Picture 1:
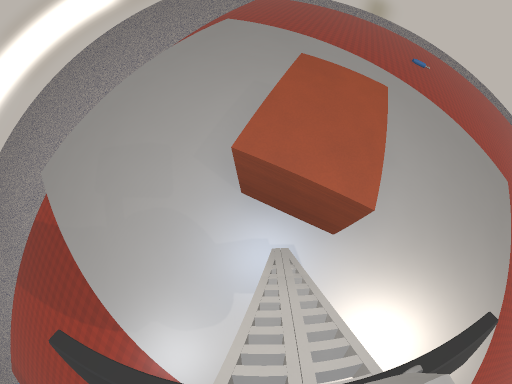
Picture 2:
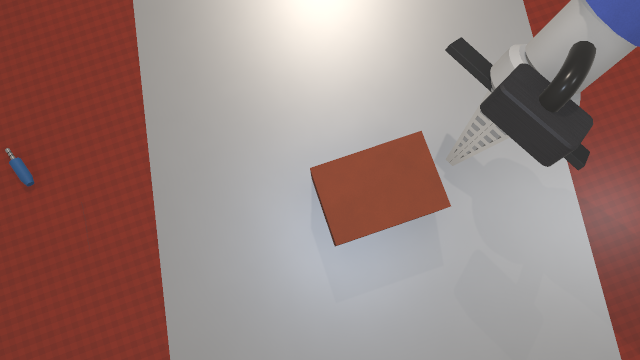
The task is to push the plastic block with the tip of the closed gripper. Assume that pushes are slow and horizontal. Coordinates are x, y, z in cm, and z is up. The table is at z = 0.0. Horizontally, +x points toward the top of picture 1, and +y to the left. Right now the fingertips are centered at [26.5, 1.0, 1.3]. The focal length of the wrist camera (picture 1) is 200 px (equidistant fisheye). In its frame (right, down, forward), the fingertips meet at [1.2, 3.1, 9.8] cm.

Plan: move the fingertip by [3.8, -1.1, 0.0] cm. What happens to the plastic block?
It slides along with almost no turn.

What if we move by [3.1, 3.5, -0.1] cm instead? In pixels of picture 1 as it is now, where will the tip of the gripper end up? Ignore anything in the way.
[216, 197]

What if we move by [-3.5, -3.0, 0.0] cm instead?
[336, 315]
